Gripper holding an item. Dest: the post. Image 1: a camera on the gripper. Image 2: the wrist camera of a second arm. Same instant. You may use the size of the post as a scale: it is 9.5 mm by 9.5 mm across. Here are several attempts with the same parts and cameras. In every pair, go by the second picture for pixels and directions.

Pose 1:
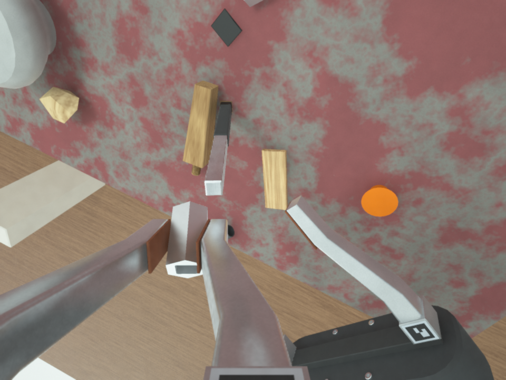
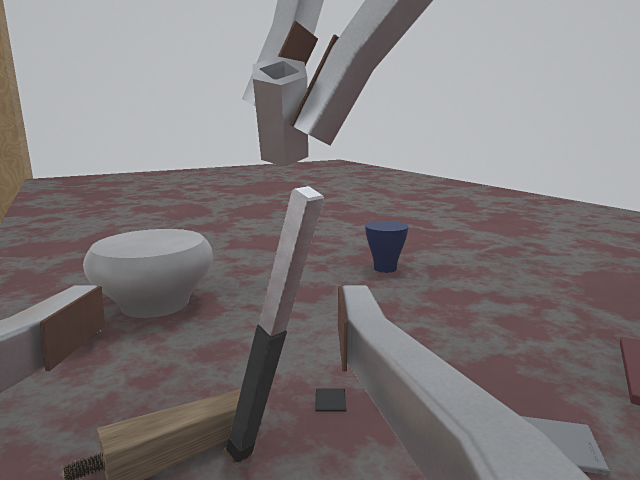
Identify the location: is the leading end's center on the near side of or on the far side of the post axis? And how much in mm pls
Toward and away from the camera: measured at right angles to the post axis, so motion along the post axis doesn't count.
3 mm to the far side
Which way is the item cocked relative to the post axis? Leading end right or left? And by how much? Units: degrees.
13 deg right
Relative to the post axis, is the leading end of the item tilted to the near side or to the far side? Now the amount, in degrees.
17 deg to the far side
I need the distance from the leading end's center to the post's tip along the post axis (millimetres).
12

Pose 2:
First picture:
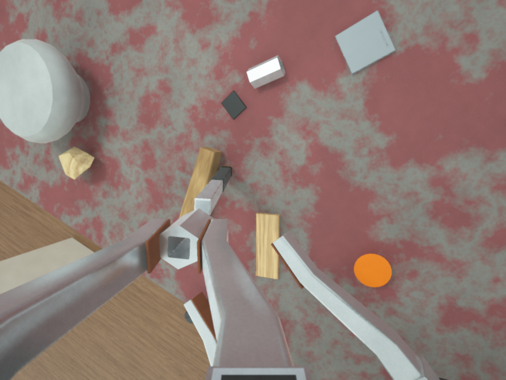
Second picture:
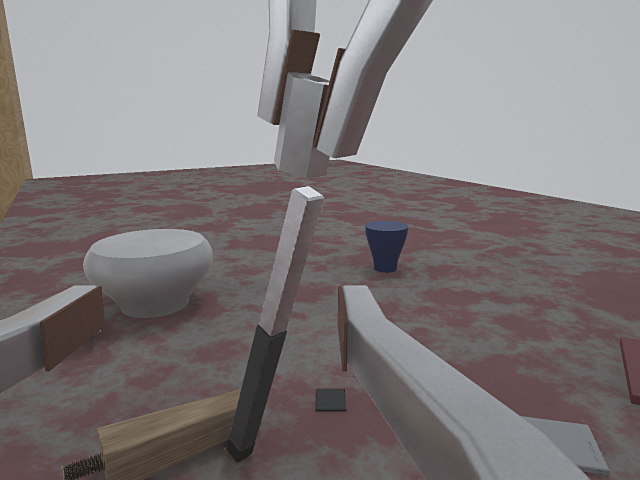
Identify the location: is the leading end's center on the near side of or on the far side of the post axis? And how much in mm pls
6 mm to the near side
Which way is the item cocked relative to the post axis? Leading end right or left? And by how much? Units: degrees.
4 deg right
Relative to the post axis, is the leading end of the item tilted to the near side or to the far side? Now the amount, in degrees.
3 deg to the near side
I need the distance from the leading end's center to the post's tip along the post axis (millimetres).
10

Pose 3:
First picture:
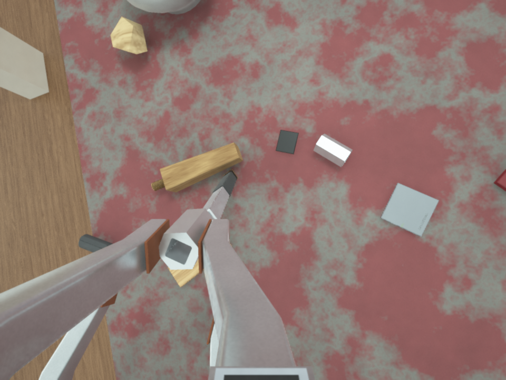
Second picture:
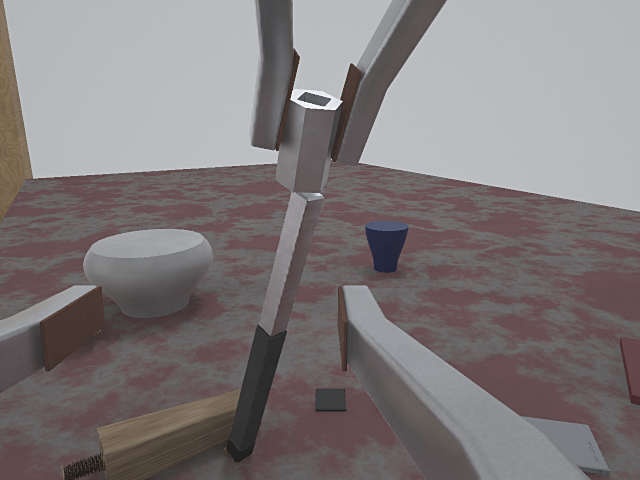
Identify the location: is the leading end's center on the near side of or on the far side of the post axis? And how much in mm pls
2 mm to the near side
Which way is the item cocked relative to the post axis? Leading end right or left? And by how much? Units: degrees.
5 deg right
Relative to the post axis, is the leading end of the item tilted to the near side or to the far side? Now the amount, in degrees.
6 deg to the far side
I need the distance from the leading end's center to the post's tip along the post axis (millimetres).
4

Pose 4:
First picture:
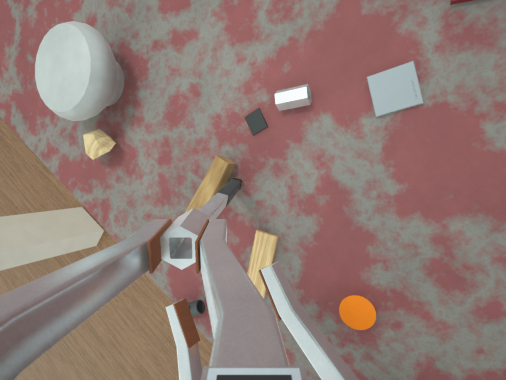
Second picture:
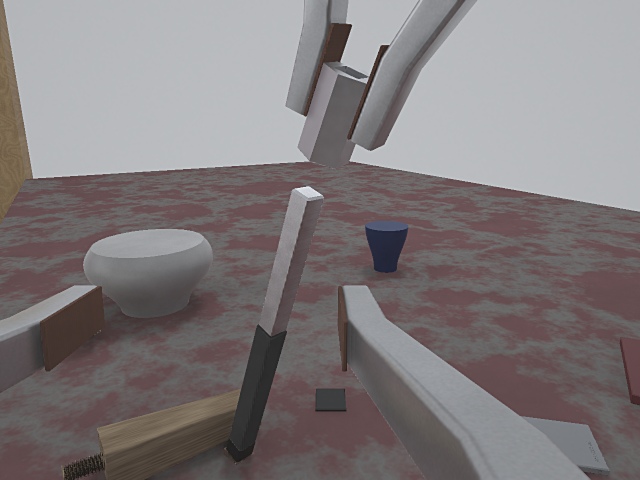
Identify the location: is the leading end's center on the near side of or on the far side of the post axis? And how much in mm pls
2 mm to the far side
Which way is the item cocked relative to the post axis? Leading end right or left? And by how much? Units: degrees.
4 deg left
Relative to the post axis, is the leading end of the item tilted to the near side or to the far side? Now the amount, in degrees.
3 deg to the far side
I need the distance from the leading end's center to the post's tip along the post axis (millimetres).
15

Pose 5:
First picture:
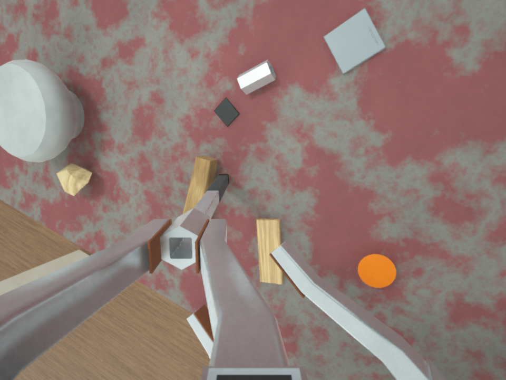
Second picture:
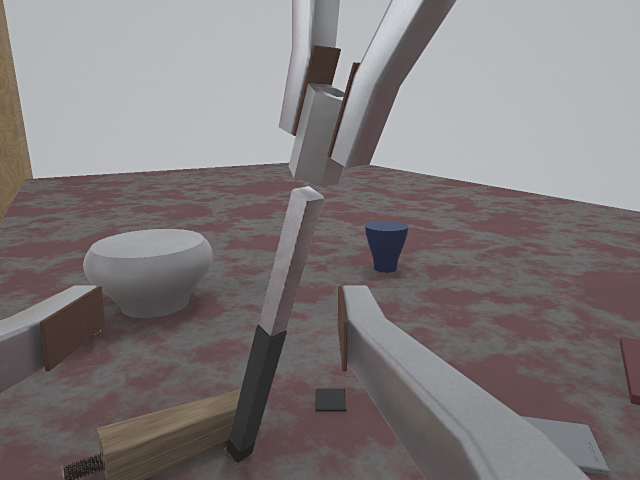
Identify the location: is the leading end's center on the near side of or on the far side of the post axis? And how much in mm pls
0 mm
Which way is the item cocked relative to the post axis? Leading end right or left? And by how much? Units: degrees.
0 deg
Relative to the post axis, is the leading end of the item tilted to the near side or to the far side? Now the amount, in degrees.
0 deg
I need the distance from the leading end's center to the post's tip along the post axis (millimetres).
7

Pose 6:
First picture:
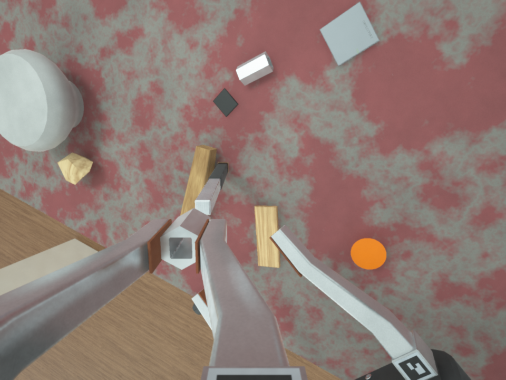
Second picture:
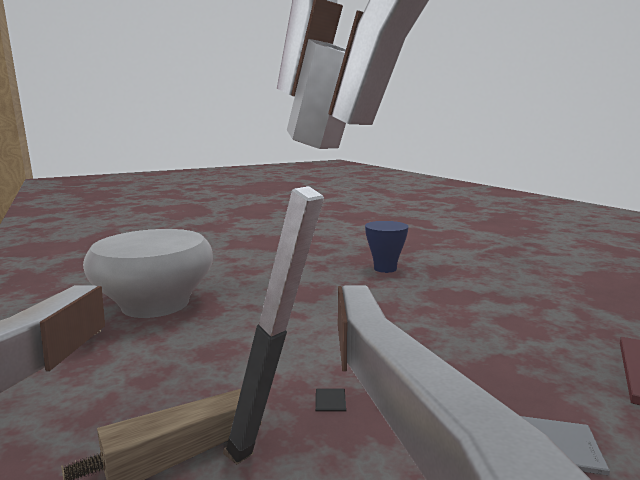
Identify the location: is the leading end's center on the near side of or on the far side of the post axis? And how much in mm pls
2 mm to the near side
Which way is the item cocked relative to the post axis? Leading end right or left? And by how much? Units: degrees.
1 deg left
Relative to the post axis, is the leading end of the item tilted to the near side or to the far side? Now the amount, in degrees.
2 deg to the near side
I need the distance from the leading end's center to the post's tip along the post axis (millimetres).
21
